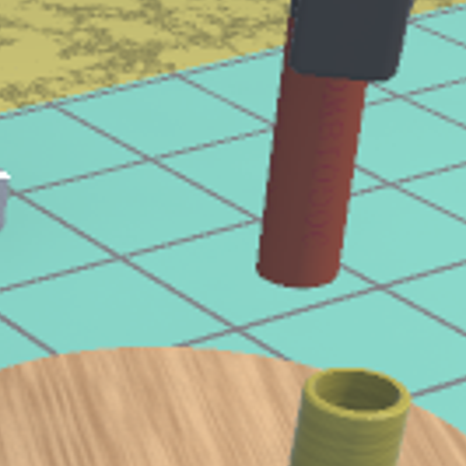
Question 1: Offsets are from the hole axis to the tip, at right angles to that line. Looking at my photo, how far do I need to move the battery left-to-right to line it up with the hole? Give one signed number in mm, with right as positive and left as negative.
+10.4 mm

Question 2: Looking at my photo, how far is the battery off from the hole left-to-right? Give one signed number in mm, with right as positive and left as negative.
-10.4 mm

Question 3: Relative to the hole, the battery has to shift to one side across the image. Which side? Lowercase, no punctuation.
right

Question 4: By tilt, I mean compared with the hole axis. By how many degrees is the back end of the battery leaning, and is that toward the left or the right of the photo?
2°, toward the left.

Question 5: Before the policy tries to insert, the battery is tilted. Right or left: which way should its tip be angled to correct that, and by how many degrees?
Left, 2 degrees

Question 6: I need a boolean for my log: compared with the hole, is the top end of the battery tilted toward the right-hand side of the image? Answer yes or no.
no
